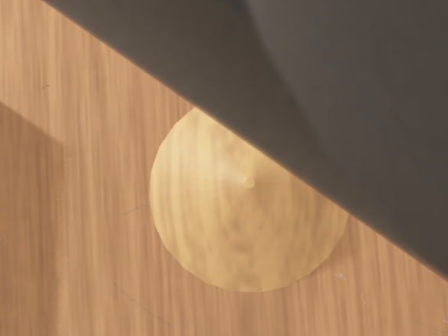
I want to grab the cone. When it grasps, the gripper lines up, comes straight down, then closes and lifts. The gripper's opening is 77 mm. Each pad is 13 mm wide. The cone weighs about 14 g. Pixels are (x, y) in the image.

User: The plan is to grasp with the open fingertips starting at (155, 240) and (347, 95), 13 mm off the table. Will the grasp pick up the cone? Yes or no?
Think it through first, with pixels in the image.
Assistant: Way in: clear.
The fingers overlap it by 6 mm from their tips.
They meet a corner or a slope.
That's too steep for friction to hold.
Answer: No
